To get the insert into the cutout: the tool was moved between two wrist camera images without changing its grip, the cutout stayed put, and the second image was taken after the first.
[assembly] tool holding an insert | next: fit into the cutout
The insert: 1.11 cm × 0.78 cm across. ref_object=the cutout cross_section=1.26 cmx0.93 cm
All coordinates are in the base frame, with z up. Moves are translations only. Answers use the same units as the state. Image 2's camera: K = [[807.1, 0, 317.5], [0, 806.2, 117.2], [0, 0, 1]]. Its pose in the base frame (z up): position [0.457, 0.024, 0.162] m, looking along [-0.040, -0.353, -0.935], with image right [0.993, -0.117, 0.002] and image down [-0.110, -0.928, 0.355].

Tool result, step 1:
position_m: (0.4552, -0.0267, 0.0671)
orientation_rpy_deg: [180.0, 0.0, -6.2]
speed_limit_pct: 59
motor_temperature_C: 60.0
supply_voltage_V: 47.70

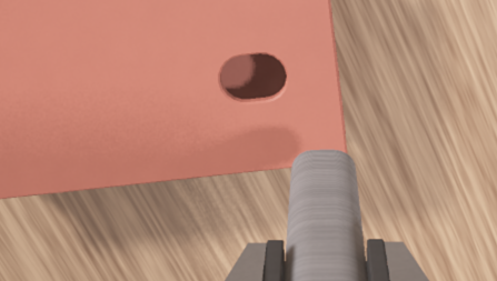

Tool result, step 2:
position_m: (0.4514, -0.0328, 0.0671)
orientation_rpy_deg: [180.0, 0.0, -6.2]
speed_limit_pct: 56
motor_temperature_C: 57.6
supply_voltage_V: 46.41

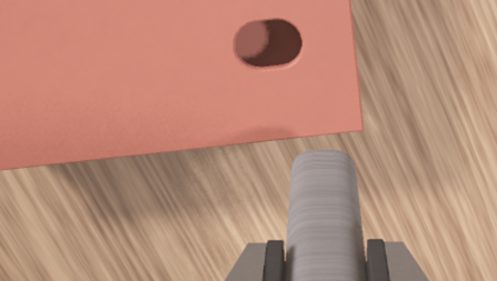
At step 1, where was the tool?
(0.4552, -0.0267, 0.0671)
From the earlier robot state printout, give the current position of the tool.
(0.4514, -0.0328, 0.0671)
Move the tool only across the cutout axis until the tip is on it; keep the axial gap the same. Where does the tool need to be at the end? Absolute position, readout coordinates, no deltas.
(0.4433, -0.0149, 0.0671)
